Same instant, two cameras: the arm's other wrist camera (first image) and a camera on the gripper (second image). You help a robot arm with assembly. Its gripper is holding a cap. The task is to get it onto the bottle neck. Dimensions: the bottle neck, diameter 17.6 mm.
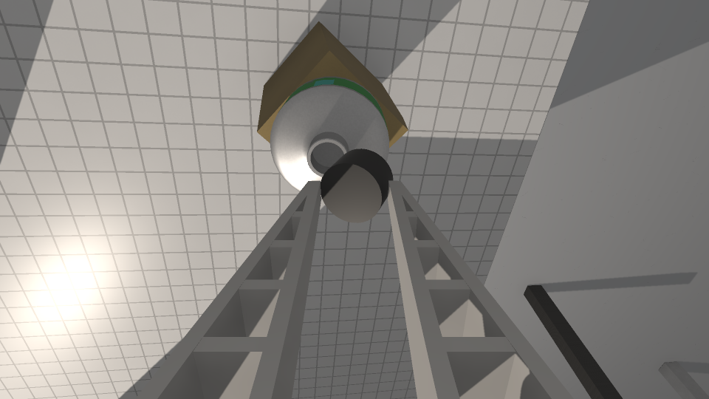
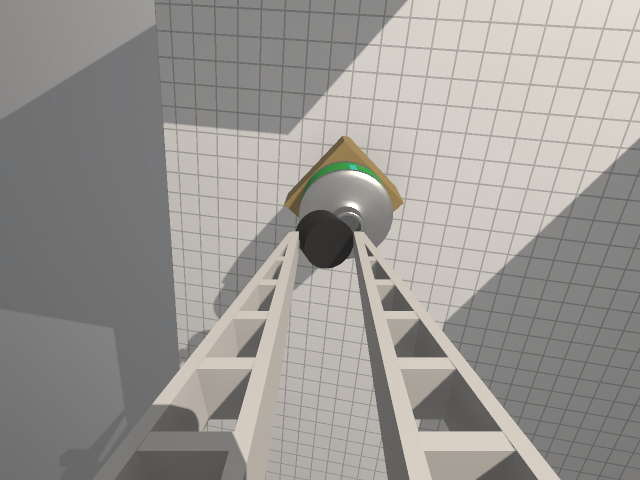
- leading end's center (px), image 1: (364, 177)
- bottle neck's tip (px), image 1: (327, 158)
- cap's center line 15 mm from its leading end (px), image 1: (350, 193)
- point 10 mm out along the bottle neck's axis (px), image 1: (326, 167)
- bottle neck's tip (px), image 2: (347, 228)
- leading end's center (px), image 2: (318, 232)
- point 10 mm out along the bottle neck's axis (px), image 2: (348, 235)
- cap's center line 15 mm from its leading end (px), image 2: (329, 244)
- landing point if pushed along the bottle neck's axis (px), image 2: (319, 223)
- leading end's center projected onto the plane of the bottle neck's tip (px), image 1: (363, 165)

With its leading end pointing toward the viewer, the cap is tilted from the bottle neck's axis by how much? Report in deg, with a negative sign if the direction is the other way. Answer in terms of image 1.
+3.2

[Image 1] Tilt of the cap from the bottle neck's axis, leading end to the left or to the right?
right

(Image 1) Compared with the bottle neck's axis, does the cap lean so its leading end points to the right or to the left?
right

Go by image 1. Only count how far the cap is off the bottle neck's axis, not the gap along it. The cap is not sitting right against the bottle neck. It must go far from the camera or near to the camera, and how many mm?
Near to the camera, by 1.9 mm.

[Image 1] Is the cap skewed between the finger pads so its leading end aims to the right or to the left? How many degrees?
right, 20.2°

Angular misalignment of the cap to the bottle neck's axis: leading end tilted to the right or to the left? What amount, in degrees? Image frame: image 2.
left, 20.3°

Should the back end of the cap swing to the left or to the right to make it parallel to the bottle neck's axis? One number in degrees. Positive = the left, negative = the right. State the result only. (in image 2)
+20.3
